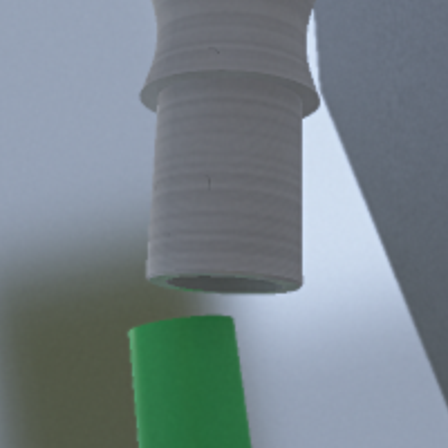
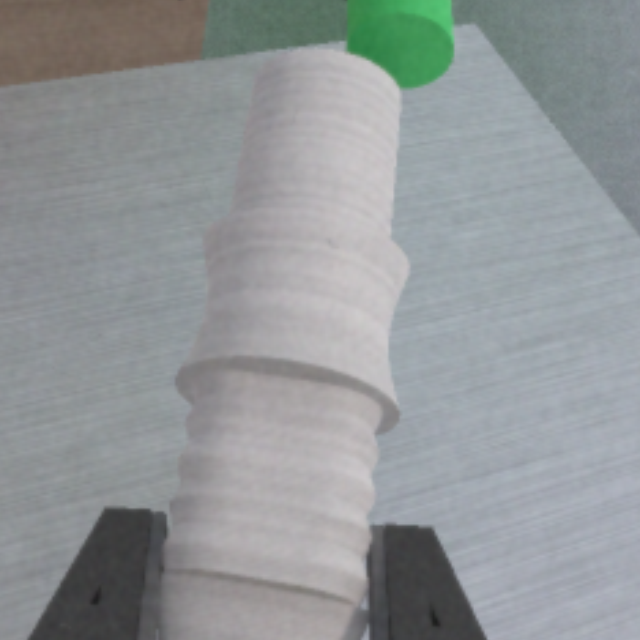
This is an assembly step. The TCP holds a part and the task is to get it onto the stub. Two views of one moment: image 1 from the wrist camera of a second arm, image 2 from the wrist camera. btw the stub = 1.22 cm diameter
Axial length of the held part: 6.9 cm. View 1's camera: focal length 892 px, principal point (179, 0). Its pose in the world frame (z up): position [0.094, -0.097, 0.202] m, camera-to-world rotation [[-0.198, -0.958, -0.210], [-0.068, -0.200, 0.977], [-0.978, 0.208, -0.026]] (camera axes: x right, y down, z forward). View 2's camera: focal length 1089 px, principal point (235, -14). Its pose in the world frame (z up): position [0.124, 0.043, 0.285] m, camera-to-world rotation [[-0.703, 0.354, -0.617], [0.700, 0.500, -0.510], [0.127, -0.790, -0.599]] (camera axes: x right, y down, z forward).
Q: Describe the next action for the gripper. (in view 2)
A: Tilt the part's rear end 4.3° right and 9.3° to the near side, pivoting on its leading end. Shift the part 8.3 mm right and 4.1 mm to the near side. Then push it straight on.
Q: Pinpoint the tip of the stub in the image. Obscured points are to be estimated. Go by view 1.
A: (181, 325)
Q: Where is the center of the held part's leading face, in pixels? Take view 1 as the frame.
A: (224, 284)
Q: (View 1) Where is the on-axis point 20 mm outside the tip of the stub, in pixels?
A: (163, 159)
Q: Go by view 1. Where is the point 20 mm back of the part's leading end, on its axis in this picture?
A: (229, 110)
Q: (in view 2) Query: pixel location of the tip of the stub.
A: (399, 52)
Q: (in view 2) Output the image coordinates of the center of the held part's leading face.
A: (326, 91)
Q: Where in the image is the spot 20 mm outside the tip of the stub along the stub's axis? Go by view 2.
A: (402, 191)
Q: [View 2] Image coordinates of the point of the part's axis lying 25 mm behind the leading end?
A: (300, 294)
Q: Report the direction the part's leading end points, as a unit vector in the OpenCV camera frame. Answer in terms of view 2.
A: [0.16, -0.76, 0.62]
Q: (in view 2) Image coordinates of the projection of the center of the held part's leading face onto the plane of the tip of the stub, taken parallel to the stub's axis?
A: (327, 75)
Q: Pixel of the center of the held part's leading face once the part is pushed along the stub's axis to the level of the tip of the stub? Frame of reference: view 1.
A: (227, 309)
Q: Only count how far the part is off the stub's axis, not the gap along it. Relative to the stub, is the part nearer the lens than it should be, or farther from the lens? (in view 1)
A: Nearer
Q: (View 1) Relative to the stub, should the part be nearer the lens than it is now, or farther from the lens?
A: Farther
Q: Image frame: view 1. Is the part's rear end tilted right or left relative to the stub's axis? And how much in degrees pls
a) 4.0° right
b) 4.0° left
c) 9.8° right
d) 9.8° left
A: c
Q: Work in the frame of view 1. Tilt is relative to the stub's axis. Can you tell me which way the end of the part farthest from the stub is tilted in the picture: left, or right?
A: Right
